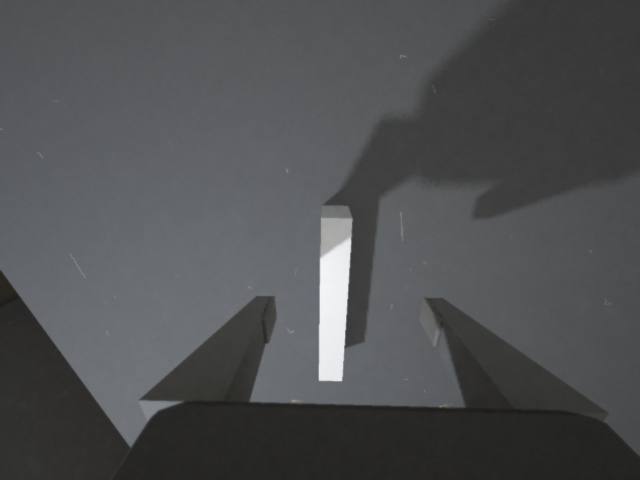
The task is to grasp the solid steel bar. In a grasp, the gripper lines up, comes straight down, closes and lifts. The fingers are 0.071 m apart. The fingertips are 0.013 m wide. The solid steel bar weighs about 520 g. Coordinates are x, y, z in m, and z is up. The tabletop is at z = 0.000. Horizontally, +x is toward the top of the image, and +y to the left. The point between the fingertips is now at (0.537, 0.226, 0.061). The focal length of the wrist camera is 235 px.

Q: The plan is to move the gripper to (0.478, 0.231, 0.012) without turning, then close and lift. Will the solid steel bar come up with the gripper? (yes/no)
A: yes

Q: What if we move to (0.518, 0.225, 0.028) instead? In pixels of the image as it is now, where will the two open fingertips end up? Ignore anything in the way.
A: (290, 298) and (399, 300)

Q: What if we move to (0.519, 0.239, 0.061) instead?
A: (254, 334) and (391, 336)

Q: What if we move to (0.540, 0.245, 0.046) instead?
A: (248, 284) and (377, 285)

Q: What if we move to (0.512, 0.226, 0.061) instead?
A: (279, 344) and (413, 347)
